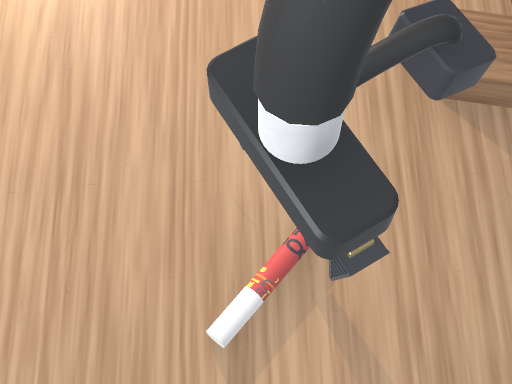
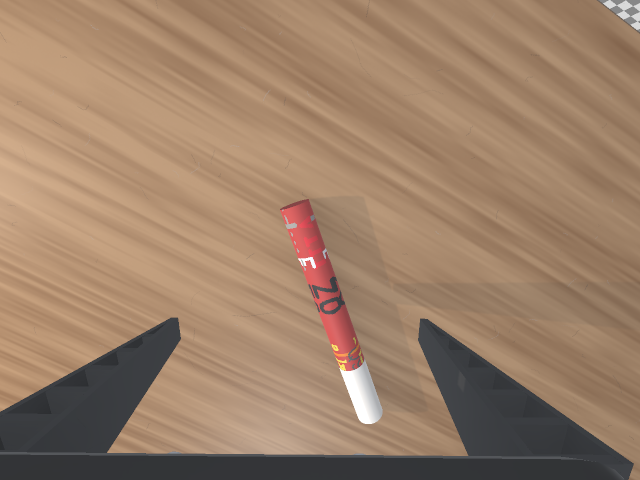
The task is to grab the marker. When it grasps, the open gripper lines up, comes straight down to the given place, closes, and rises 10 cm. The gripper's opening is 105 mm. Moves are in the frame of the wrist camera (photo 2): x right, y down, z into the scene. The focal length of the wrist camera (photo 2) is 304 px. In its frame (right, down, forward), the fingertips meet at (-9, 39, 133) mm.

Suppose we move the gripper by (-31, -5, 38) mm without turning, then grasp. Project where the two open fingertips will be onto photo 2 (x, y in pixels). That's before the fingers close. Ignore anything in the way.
(155, 299) and (341, 300)

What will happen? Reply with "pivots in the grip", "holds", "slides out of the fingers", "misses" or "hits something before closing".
hits something before closing

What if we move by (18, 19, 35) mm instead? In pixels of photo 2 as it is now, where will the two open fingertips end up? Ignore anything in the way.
(241, 344) and (430, 345)

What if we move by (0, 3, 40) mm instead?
(211, 312) and (396, 313)

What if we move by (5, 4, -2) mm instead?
(188, 339) and (432, 340)

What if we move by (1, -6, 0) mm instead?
(180, 314) and (420, 315)
